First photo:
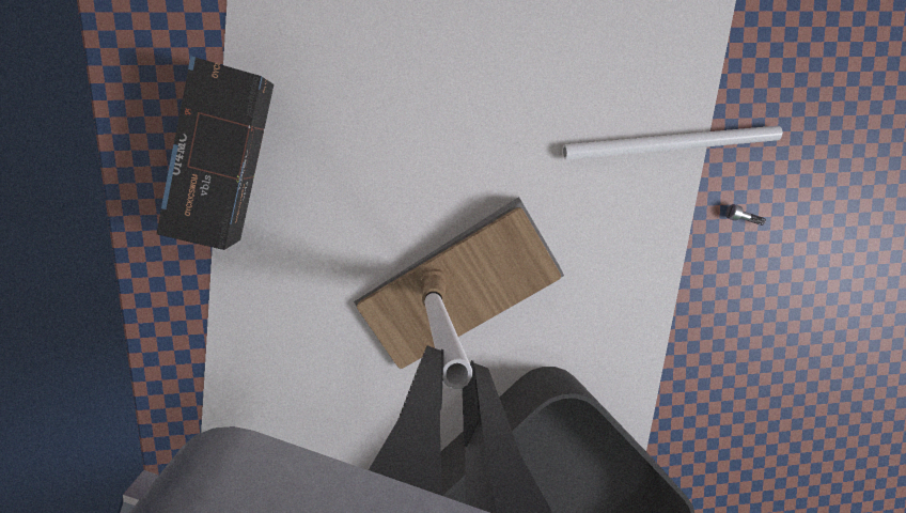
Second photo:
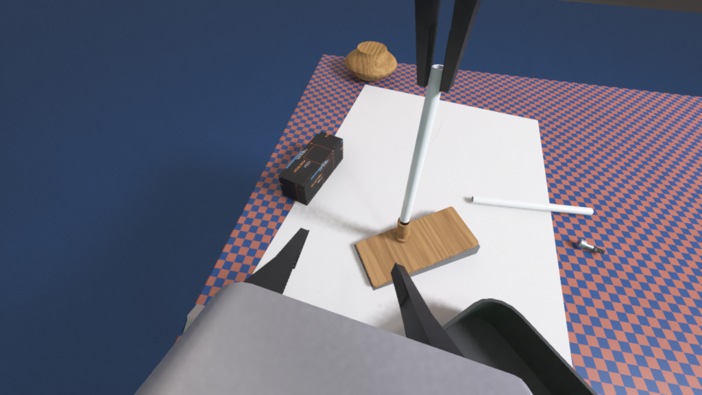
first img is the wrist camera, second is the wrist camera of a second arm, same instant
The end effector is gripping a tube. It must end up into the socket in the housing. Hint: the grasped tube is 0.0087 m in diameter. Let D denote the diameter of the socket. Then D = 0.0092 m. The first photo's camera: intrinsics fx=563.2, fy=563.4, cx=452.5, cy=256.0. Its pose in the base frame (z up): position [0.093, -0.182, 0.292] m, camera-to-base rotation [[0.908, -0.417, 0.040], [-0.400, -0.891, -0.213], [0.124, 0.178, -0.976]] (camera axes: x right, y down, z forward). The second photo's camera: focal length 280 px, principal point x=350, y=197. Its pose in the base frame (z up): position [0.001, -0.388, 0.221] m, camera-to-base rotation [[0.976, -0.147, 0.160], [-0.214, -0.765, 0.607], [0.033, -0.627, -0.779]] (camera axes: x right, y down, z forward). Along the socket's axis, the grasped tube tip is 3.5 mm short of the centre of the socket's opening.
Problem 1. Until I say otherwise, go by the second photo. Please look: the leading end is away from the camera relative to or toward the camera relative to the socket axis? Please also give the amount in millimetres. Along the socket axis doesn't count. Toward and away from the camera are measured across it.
0.0 mm

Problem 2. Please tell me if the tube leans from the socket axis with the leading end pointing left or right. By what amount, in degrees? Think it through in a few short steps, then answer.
Leading end at x=404, y=219
50 mm back along its center line: x=414, y=176
If it were straight, that would be at x=407, y=184
The difference has a component of 5.7 px right
At about 1.33 px/mm, that's 5.7 / 1.33 = 4.3 mm
Its rear end leans asin(4.3 / 50) = 5° that way, so its leading end points left
=> left, 5°

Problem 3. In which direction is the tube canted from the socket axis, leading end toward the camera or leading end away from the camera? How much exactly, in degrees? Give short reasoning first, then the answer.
If it were straight, the tube would be seen about 32° from end-on
It's seen about 42° from end-on
Its rear end leans 42 - 32 = 10° away from the camera, so its leading end points toward the camera
=> toward, 10°
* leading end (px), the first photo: x=433, y=301
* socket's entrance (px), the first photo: x=433, y=299
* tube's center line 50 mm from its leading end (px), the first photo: x=439, y=319
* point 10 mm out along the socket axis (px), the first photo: x=432, y=306
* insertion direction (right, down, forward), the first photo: [0.00, -0.25, 0.97]
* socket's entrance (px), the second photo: x=404, y=221
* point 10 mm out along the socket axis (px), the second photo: x=404, y=215
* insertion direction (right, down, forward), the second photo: [0.10, 0.58, 0.81]
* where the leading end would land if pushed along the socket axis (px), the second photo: x=404, y=221
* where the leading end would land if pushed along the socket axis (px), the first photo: x=433, y=299
